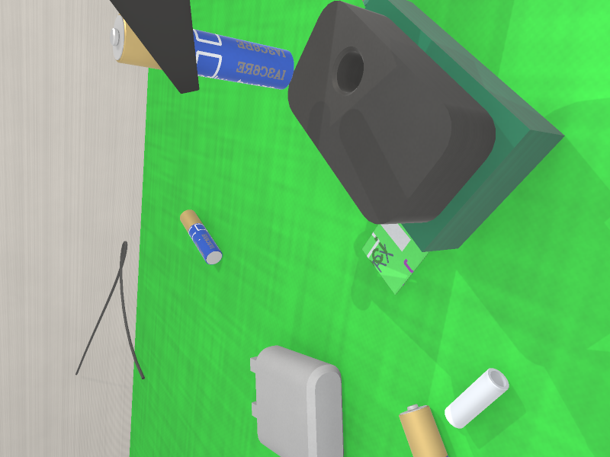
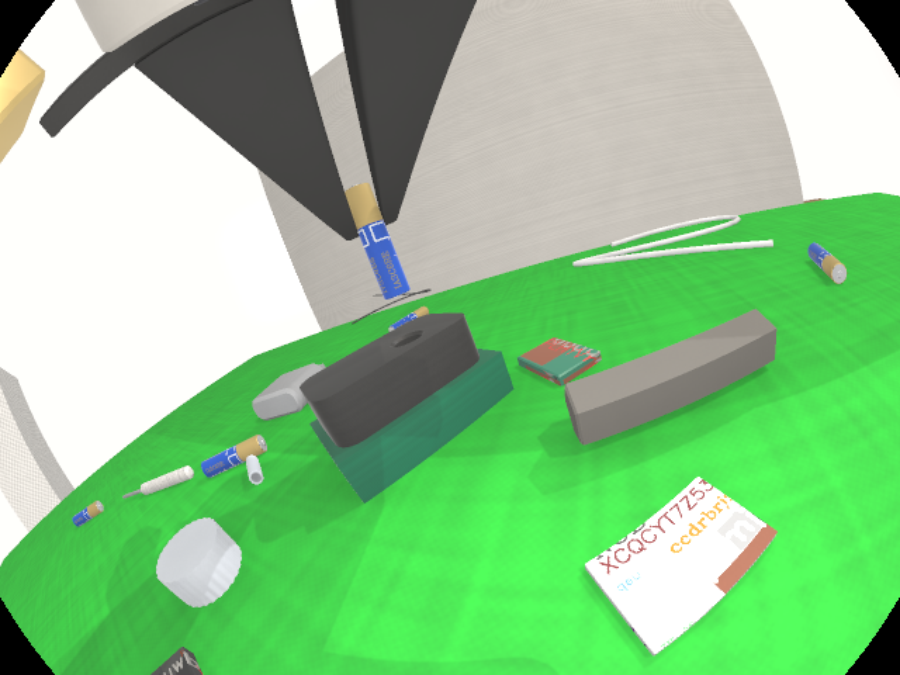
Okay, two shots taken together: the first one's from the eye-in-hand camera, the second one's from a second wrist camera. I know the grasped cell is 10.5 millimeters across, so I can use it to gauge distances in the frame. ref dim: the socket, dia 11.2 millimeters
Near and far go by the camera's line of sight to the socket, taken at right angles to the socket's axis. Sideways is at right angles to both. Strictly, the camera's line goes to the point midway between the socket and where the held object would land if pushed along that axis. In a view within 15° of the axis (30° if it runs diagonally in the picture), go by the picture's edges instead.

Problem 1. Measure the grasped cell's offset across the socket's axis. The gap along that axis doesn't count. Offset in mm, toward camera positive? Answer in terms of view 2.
-8.6 mm

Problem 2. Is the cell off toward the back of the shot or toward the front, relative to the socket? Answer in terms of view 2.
Toward the back

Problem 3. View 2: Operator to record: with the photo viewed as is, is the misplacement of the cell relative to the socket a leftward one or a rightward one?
Rightward

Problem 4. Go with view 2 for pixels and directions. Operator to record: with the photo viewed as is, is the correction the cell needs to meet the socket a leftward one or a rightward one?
Leftward

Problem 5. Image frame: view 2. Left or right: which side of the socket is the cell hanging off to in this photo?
right
